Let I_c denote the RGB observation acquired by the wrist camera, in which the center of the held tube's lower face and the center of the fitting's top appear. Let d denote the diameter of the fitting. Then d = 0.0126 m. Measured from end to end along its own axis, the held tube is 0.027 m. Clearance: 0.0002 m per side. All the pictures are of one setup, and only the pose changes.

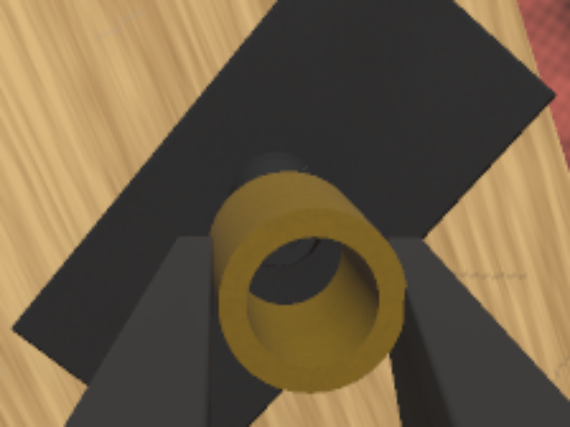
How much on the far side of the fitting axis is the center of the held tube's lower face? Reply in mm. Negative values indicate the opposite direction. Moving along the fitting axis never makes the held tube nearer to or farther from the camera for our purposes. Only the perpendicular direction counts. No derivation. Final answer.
-2.3

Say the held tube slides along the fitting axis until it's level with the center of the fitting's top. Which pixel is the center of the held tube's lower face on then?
(281, 212)

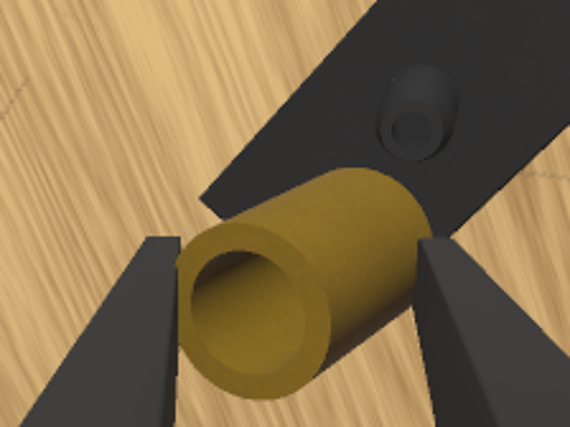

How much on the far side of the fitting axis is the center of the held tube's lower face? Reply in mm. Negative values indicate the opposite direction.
-4.3

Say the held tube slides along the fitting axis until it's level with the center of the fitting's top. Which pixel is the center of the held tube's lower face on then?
(409, 101)

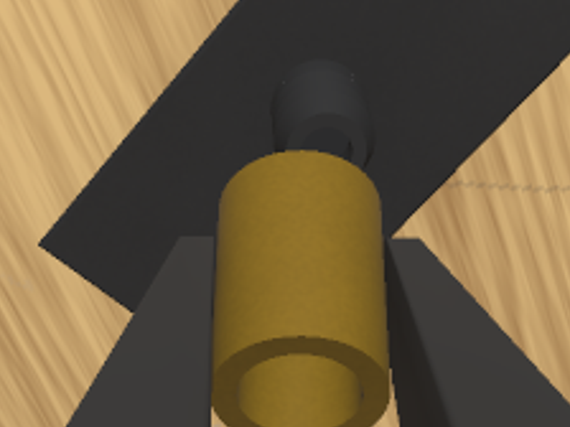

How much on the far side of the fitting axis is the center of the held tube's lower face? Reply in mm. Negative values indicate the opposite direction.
1.8

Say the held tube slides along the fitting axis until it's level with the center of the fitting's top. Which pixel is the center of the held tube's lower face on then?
(294, 171)

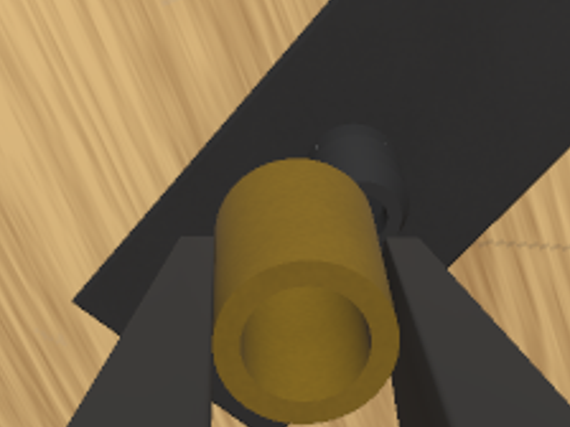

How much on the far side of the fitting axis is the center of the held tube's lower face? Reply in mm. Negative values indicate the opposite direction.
-3.8

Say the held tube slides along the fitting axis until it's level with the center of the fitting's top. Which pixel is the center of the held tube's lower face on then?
(291, 202)
